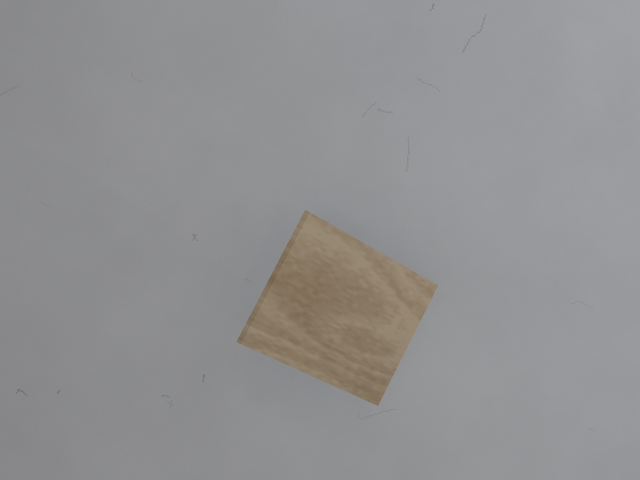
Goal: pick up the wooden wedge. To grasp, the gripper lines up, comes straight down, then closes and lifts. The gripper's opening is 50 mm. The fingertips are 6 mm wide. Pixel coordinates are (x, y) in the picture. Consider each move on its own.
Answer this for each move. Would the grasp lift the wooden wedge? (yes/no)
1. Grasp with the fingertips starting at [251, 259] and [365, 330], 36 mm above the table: no
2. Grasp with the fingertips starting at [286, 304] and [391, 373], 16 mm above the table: no
